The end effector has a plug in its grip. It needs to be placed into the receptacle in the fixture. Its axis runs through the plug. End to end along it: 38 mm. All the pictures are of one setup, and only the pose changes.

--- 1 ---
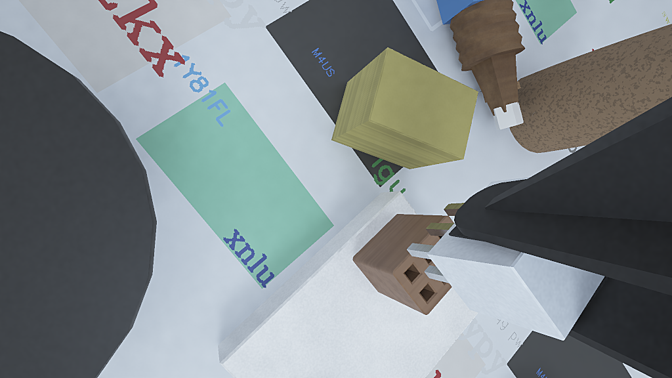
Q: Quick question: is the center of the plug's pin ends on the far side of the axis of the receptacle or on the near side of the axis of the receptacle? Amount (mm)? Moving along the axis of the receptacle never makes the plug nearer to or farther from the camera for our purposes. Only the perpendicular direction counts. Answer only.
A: Near side, 8.1 mm

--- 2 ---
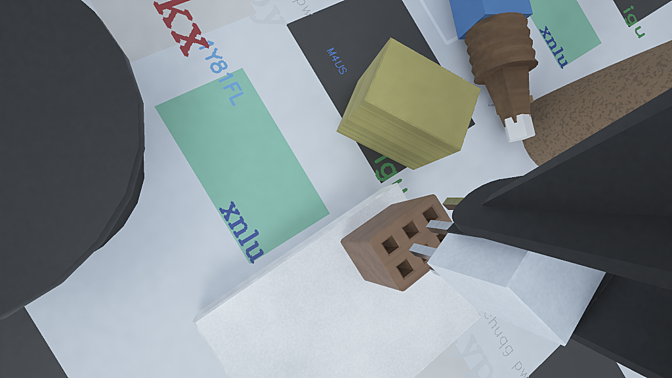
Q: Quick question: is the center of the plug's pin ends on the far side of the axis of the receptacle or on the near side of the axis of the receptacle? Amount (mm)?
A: Far side, 2.0 mm

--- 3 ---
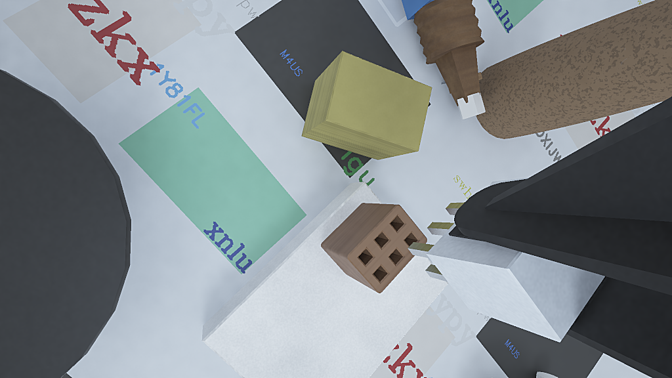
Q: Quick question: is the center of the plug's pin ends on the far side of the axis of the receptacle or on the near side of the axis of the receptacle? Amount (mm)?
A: Far side, 0.5 mm
